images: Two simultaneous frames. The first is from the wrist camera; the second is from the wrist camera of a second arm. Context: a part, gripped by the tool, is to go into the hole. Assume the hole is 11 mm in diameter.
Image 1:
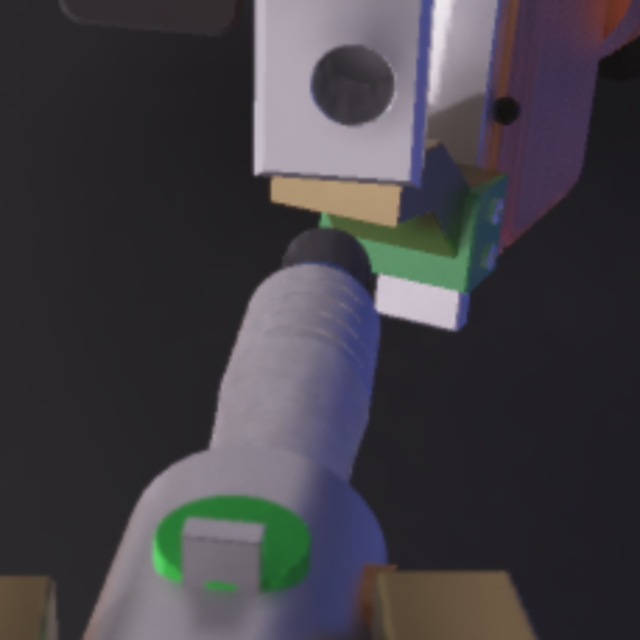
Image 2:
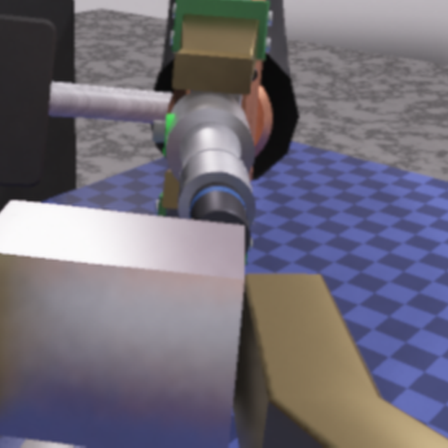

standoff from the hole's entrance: 0.0292 m
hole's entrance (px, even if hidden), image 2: (127, 303)
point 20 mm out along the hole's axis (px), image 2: (144, 249)
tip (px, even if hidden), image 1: (327, 266)
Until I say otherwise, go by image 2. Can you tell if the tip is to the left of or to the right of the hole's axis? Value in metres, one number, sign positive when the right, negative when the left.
0.0119
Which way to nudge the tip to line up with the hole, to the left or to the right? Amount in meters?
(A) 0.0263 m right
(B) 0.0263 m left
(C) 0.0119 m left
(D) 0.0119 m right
C
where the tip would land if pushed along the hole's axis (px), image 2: (215, 314)
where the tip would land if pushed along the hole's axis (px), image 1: (350, 168)
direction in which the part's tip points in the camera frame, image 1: [0.13, -0.37, 0.92]
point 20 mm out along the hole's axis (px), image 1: (337, 142)
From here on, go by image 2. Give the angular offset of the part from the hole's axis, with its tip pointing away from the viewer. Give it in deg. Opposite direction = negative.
-1
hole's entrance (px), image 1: (353, 85)
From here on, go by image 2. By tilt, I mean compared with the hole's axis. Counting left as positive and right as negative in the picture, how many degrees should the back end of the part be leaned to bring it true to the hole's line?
-4°
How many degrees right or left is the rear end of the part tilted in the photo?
4° left.
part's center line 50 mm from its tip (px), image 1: (272, 494)
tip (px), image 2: (220, 238)
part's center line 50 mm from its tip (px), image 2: (211, 162)
